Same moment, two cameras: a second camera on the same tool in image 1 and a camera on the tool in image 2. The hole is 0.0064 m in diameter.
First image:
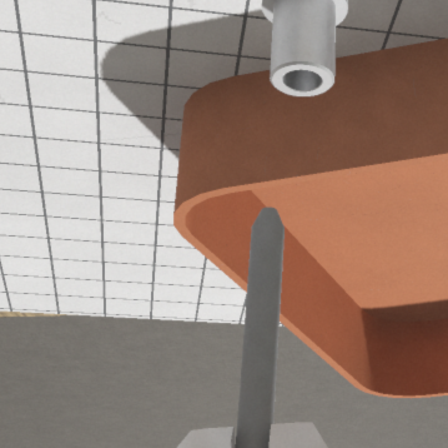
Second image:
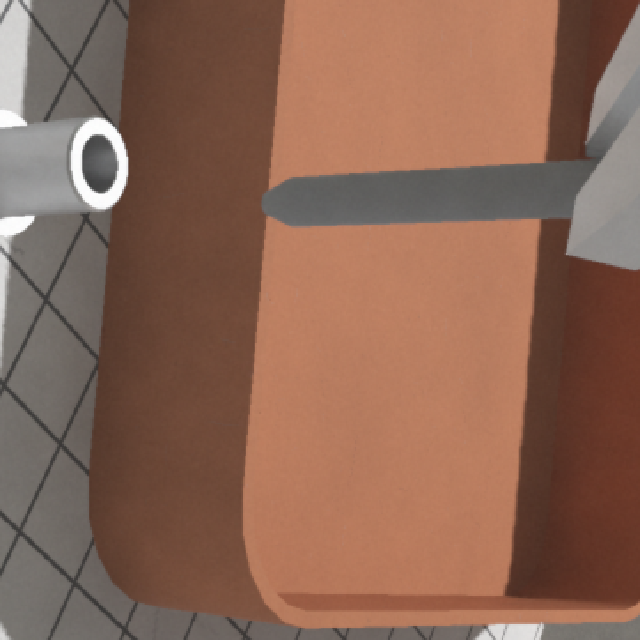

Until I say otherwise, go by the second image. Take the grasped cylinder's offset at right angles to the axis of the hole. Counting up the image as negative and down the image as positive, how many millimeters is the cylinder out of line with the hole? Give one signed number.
+6 mm
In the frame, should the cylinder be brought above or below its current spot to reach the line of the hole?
Above
